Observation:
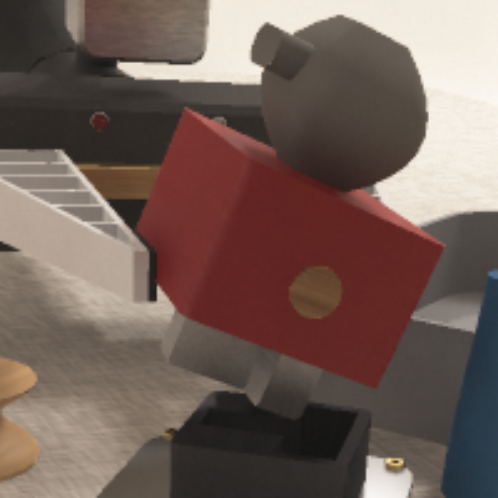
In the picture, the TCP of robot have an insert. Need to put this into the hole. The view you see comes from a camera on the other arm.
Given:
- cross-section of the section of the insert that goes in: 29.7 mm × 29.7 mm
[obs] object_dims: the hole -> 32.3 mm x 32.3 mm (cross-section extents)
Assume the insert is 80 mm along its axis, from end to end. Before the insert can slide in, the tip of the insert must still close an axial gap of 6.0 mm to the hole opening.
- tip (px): (222, 378)
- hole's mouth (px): (275, 425)
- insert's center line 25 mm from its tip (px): (266, 276)
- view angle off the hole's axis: 70.5°
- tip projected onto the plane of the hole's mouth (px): (221, 403)

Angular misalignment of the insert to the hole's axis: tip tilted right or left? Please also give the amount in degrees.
20.8° left

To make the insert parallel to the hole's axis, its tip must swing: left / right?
right

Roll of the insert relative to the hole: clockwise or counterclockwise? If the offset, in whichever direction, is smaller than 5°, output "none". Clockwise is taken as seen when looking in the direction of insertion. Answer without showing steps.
counterclockwise

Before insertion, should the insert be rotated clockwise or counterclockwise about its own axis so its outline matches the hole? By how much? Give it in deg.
29.6° clockwise

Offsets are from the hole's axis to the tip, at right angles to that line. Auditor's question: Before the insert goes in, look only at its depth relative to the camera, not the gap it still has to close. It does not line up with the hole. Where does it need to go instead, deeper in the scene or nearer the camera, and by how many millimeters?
Nearer the camera, 13.0 mm

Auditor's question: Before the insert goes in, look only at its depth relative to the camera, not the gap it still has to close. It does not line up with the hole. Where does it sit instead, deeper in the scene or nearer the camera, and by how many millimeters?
Deeper in the scene, 13.0 mm

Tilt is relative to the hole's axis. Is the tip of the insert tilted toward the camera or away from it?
toward
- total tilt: 21.2°
